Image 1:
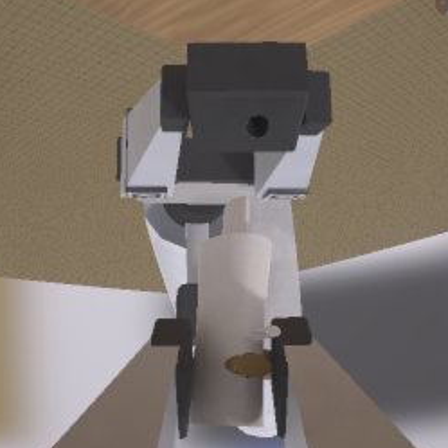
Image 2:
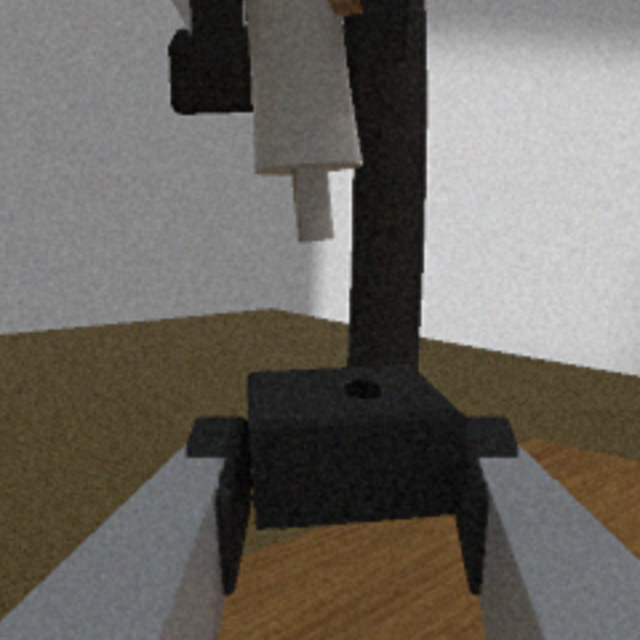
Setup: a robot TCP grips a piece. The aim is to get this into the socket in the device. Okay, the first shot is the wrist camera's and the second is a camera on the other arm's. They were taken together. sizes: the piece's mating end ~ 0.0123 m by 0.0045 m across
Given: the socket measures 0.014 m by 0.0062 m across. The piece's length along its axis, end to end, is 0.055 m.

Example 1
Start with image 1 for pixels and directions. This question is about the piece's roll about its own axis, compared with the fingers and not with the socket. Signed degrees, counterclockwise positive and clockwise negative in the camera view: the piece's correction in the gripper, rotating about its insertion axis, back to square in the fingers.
26°

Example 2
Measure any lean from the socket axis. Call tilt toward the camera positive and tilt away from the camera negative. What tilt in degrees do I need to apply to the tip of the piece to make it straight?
+3°

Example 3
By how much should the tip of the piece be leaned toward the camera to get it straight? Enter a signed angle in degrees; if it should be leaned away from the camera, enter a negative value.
3°

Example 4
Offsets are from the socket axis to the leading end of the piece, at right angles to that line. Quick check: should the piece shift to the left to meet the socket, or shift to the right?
It should shift to the right.

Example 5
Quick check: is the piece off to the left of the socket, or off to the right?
It's off to the left.

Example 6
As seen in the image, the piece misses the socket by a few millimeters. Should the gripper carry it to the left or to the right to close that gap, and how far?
To the right, 6.0 mm

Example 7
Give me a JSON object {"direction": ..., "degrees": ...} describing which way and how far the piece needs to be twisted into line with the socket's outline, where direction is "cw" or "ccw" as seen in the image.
{"direction": "ccw", "degrees": 25}

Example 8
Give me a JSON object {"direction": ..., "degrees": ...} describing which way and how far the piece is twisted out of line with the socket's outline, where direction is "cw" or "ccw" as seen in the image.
{"direction": "cw", "degrees": 25}

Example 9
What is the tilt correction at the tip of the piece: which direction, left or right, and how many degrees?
Left, 4°

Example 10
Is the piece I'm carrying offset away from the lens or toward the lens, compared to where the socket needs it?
It's offset toward the lens.
